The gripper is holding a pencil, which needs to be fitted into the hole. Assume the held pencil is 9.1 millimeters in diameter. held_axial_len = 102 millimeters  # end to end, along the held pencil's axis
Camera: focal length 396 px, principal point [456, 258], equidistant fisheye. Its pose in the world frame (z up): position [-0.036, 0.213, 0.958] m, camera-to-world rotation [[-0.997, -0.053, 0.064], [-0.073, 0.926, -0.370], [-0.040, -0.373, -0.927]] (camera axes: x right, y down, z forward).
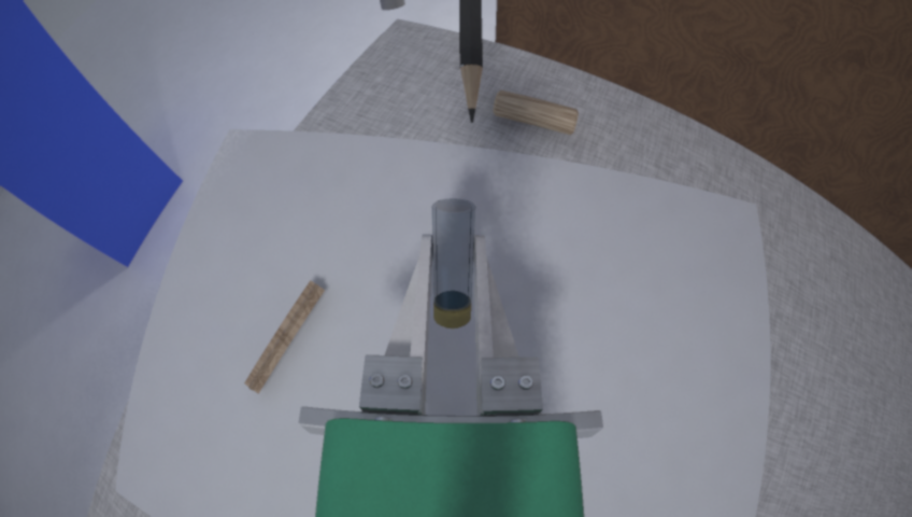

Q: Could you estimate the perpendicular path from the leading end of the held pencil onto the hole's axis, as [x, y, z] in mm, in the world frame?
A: [5.9, -1.3, -1.0]
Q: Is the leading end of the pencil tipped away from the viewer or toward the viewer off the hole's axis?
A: toward
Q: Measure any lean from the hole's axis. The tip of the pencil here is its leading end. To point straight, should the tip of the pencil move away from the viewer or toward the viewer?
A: away
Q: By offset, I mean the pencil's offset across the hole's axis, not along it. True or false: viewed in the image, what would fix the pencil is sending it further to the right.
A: False
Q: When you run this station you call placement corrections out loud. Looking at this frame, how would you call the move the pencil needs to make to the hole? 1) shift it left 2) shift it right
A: 1
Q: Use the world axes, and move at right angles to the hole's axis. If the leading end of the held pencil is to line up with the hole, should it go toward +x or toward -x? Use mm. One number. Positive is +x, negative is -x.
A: 5.9
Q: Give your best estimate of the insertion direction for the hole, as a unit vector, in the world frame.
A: [0.00, 0.64, -0.77]
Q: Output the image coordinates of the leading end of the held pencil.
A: [472, 122]
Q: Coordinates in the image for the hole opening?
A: [453, 205]
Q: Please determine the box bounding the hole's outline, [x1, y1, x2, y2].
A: [435, 199, 471, 212]
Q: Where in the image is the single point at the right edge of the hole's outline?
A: [471, 205]
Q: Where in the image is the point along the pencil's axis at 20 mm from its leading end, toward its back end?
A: [471, 67]
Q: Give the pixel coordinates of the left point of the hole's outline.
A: [435, 205]
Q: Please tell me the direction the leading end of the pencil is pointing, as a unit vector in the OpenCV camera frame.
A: [0.00, 0.99, 0.14]
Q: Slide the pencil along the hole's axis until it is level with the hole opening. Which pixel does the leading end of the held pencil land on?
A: [469, 207]
